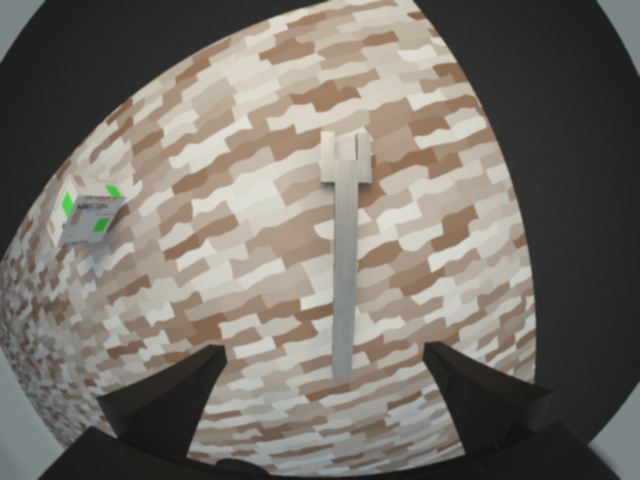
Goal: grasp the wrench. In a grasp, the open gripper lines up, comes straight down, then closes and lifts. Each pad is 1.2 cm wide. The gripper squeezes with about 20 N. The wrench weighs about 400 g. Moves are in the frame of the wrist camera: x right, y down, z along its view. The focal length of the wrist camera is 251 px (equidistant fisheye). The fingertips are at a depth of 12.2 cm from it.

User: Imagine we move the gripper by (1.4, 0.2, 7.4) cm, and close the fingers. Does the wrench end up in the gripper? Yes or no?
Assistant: No

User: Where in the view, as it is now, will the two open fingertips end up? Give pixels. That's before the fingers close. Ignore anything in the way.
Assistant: (273, 318) and (404, 315)

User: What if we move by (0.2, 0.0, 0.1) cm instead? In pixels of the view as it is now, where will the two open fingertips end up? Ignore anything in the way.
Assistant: (229, 353) and (425, 350)

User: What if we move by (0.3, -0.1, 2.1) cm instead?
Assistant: (241, 338) and (415, 335)

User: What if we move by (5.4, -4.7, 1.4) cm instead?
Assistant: (324, 268) and (492, 261)

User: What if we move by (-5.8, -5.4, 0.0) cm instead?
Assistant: (136, 254) and (317, 254)

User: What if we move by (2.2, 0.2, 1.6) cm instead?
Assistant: (270, 348) and (444, 339)

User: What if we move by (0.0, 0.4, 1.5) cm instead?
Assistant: (235, 350) and (413, 347)

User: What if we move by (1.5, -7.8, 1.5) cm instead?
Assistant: (253, 213) and (441, 212)

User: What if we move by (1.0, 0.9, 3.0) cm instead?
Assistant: (256, 348) and (418, 343)
